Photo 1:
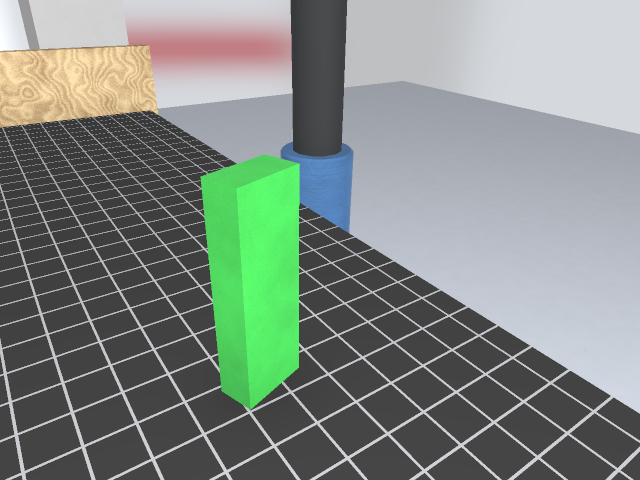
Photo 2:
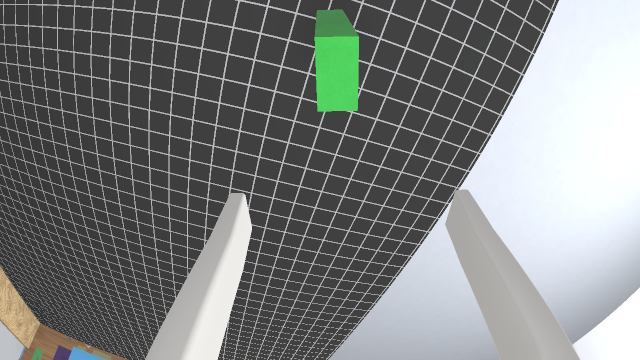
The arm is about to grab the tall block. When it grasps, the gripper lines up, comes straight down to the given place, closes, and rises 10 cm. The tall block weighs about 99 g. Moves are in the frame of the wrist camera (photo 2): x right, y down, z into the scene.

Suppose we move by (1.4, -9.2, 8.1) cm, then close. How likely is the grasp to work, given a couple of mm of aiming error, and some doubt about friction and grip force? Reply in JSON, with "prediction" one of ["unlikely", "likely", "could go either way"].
{"prediction": "likely"}
